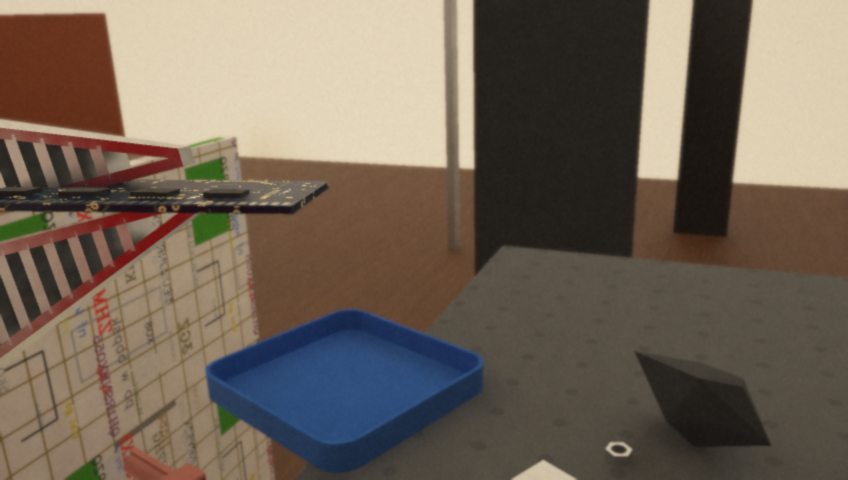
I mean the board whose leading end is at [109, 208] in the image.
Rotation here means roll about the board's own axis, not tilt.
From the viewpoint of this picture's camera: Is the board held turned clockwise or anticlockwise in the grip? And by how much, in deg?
clockwise, 15 degrees
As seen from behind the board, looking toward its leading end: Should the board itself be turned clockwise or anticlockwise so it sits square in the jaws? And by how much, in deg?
clockwise, 15 degrees
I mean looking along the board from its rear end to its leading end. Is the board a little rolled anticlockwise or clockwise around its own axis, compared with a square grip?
anticlockwise
